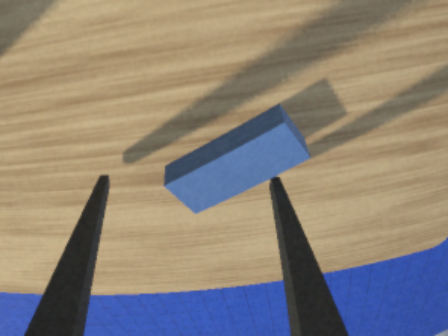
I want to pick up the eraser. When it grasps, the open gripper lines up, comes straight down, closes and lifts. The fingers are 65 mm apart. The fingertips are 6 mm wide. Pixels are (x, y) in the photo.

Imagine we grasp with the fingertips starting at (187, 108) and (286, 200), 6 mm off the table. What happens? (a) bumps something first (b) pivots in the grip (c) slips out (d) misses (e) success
e
